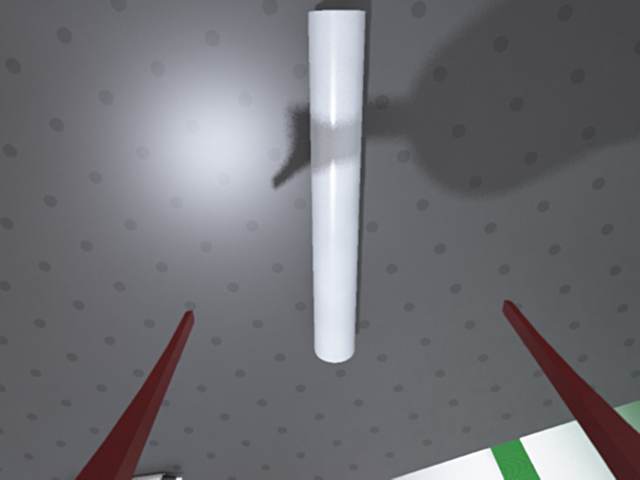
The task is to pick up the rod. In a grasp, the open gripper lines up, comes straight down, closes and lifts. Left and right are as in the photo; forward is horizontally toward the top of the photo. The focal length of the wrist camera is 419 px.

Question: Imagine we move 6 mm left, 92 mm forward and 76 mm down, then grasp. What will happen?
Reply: It's held firmly, and lifts cleanly.

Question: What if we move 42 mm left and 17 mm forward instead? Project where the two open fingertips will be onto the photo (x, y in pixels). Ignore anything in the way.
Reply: [58, 274] and [385, 264]

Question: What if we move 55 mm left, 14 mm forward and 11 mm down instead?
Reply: [41, 266] and [345, 257]

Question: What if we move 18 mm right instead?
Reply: [247, 314] and [555, 304]

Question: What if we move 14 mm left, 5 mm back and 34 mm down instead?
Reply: [181, 277] and [434, 269]
